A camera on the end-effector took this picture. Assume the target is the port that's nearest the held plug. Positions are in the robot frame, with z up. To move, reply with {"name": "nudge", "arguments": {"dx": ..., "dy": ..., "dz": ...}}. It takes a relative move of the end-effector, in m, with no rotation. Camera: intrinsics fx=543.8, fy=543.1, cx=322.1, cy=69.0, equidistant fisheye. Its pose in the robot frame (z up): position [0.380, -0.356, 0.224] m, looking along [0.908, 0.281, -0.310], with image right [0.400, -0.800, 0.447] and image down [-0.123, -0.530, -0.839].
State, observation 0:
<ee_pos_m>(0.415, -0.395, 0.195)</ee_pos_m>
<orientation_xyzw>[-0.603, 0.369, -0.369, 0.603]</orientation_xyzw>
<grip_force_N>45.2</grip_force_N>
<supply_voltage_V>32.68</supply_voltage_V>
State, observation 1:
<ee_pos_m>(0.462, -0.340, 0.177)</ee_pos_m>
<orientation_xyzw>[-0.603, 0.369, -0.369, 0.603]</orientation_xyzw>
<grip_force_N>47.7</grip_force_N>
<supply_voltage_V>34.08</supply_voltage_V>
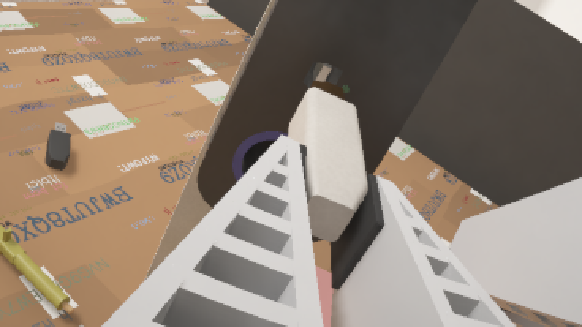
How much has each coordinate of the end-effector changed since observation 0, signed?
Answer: (0.047, 0.055, -0.018)
